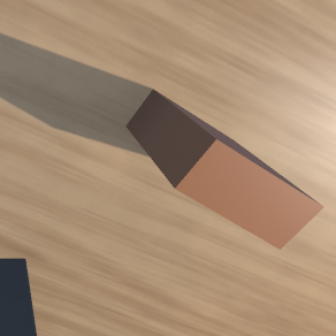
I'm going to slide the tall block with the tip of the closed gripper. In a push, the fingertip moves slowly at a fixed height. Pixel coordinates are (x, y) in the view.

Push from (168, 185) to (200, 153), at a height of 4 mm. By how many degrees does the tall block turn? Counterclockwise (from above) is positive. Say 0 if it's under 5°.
26
